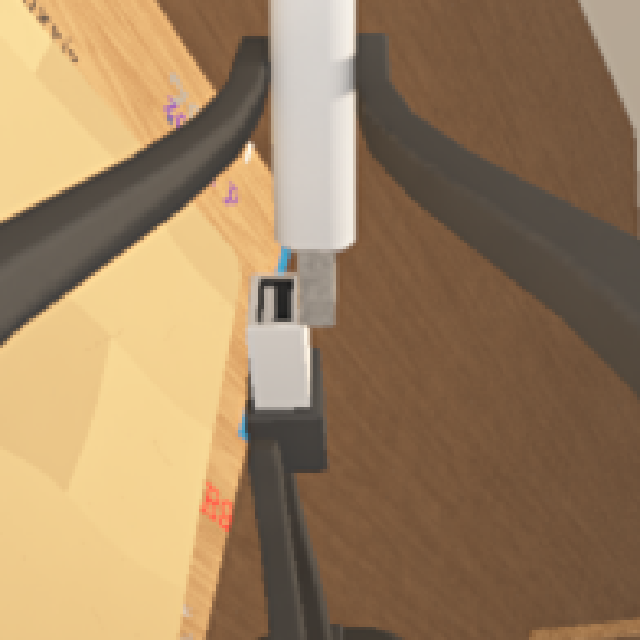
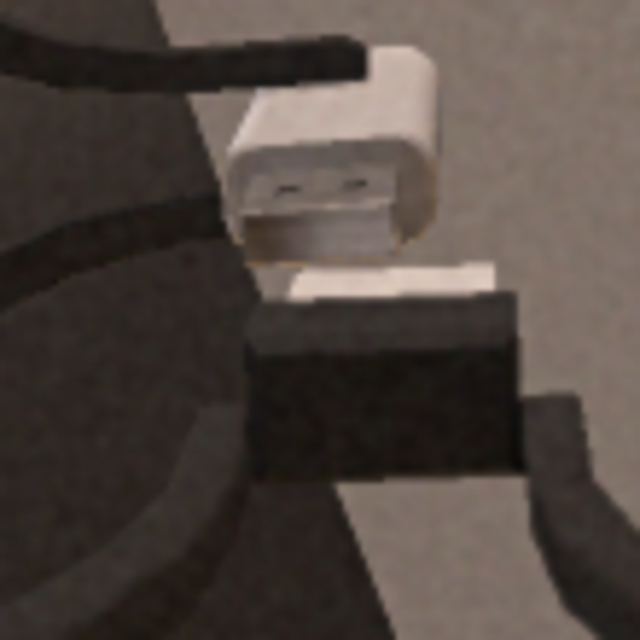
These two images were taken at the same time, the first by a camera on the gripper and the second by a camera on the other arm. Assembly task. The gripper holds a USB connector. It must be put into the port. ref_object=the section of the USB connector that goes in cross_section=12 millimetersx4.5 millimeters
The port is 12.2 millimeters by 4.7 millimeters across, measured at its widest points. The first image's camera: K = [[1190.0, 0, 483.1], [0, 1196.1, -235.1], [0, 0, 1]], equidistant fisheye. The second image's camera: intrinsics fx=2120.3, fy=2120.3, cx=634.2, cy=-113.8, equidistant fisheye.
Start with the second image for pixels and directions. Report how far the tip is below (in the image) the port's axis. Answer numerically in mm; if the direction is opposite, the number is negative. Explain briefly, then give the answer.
Tip at (318, 234), port at (397, 314)
Gap along the axis ≈ 2.5 mm
Pushed straight in, it lands at (316, 242)
Its miss has a component of 72.2 px up in the image
Scale that way ≈ 12.83 px/mm
Offset = 72.2 / 12.83 = 5.6 mm
Answer: -5.6
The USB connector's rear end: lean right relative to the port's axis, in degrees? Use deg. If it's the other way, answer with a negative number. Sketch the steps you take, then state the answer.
Tip at (318, 234)
50 mm back along its center line: (353, 96)
If it were straight, that would be at (355, 120)
The difference has a component of 1.8 px left
At about 10.04 px/mm, that's 1.8 / 10.04 = 0.2 mm
Its rear end leans asin(0.2 / 50) = 0° that way
Answer: 0
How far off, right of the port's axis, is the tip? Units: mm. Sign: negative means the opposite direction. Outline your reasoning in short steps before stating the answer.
Tip at (318, 234), port at (397, 314)
Gap along the axis ≈ 2.5 mm
Pushed straight in, it lands at (316, 242)
Its miss has a component of 79.9 px left
Scale that way ≈ 13.25 px/mm
Offset = 79.9 / 13.25 = 6.0 mm
Answer: -6.0
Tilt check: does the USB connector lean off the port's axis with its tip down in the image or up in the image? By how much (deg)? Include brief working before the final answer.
Tip at (318, 234)
50 mm back along its center line: (353, 96)
If it were straight, that would be at (355, 120)
The difference has a component of 24.1 px up in the image
At about 9.93 px/mm, that's 24.1 / 9.93 = 2.4 mm
Its rear end leans asin(2.4 / 50) = 3° that way, so its tip points down in the image
Answer: Down, 3°
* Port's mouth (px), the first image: (275, 299)
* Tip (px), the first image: (318, 303)
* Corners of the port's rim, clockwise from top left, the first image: (259, 277), (293, 276), (292, 321), (256, 322)
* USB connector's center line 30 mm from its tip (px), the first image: (314, 87)
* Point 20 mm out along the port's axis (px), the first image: (263, 164)
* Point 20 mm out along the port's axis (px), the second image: (406, 252)
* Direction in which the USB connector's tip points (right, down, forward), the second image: [0.08, 0.11, -0.99]
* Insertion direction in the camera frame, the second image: [0.07, 0.07, -1.00]
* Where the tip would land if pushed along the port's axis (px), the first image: (319, 319)
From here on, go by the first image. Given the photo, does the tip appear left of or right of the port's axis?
Right
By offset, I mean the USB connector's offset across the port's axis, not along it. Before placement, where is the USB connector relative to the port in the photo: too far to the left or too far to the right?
It's too far to the right.
